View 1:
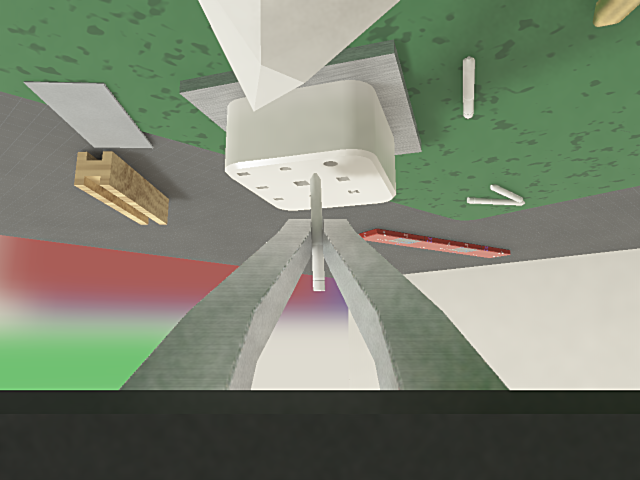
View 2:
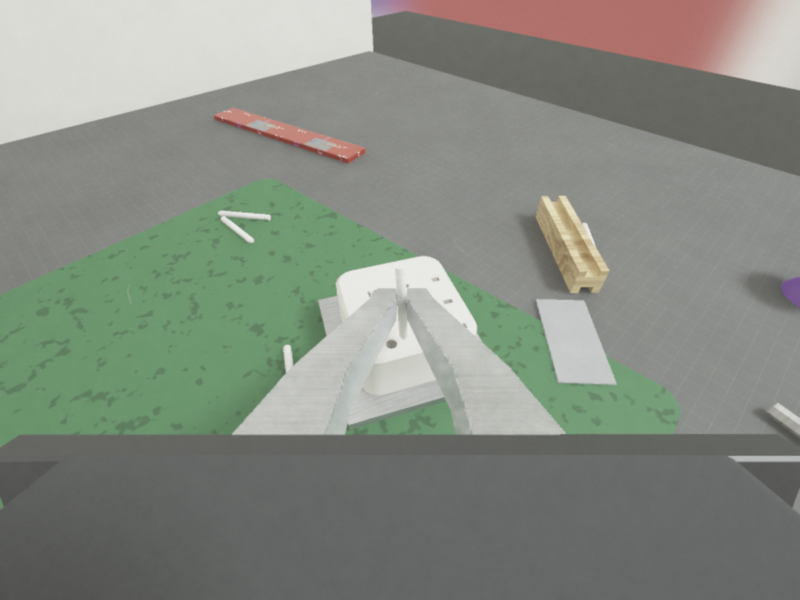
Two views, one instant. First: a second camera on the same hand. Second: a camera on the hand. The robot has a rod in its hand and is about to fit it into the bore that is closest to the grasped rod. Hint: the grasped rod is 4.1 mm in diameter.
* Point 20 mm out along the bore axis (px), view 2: (390, 315)
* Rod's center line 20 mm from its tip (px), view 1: (316, 226)
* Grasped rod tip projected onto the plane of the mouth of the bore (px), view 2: (403, 343)
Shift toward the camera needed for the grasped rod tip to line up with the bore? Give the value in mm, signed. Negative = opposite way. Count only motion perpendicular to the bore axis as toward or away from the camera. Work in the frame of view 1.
0.2
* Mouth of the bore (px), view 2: (391, 344)
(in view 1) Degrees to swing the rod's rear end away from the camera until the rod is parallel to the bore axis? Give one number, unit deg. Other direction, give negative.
-2
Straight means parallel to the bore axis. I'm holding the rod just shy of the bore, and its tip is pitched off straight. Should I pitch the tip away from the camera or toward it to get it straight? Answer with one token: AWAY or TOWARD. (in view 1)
AWAY
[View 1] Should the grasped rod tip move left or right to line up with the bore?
Right
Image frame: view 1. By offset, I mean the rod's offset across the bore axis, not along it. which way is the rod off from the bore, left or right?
left
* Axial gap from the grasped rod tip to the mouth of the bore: 3.6 mm
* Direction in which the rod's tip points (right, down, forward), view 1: [-0.03, -0.98, 0.18]
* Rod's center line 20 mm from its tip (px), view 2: (402, 308)
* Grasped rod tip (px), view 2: (403, 338)
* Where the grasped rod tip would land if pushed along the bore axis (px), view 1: (315, 164)
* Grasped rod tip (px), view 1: (315, 173)
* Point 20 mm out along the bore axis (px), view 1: (330, 215)
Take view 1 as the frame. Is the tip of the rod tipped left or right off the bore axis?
Left
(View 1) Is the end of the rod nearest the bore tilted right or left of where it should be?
left
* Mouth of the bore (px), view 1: (330, 163)
